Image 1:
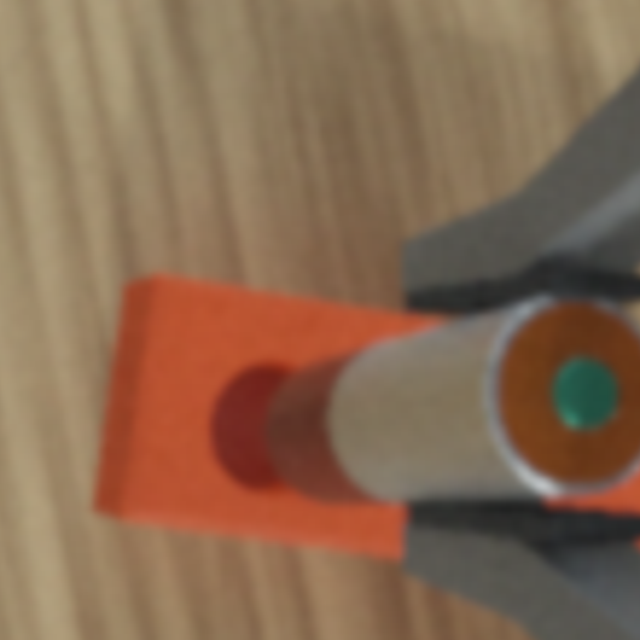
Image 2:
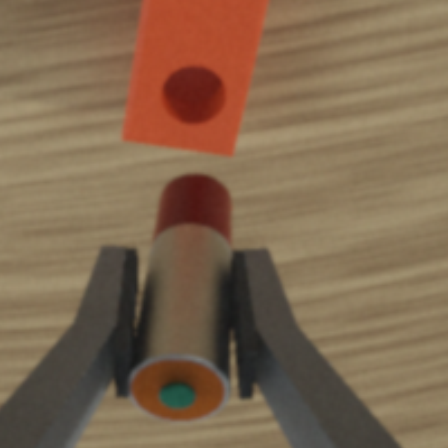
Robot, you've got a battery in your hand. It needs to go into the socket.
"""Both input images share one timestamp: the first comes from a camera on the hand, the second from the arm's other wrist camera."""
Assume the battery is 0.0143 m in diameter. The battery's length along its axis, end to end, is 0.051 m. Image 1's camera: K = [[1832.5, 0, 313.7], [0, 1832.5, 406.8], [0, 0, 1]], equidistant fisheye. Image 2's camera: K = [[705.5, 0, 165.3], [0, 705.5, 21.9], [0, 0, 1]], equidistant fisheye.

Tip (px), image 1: [336, 432]
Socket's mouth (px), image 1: [274, 428]
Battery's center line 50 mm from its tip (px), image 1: [581, 394]
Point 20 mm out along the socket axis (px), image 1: [327, 430]
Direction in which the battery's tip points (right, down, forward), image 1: [-0.33, 0.07, 0.94]
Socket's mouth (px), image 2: [193, 95]
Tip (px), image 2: [195, 203]
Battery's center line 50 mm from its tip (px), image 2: [177, 392]
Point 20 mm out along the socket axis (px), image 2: [195, 135]
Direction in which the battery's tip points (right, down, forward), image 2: [0.08, -0.30, 0.95]
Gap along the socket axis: 38.7 mm
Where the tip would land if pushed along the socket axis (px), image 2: [192, 114]
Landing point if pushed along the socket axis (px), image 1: [232, 427]

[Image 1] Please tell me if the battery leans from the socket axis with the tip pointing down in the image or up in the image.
Down

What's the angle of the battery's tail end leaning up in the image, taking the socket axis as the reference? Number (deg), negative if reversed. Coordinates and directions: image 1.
4

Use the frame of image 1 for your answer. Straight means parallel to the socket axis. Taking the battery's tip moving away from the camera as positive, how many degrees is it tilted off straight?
-2°

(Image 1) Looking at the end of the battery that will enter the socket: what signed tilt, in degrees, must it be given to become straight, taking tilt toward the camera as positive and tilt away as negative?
-2°

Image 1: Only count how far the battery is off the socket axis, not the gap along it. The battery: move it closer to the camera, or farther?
Farther
